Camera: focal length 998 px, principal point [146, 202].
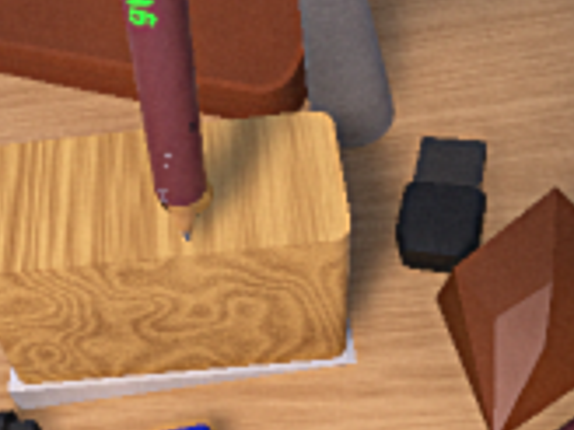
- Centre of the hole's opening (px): [186, 194]
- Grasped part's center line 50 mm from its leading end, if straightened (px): [153, 69]
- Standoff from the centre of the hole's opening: 1.9 mm
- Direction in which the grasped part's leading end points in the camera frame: [0.11, 0.60, 0.79]
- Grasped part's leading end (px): [187, 239]
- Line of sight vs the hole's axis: 37.0°
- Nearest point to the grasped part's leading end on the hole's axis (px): [185, 189]

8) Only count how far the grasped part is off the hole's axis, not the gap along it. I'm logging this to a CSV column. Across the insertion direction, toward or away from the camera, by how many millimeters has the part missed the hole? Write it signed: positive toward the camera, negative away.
12.8

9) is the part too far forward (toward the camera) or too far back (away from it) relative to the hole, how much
too far forward, 12.8 mm

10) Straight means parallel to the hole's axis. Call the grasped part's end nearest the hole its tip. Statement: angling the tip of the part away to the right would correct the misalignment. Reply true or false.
true
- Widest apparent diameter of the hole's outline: 55 px
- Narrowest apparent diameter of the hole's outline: 43 px
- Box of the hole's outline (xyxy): [159, 172, 213, 216]
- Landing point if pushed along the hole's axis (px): [188, 244]
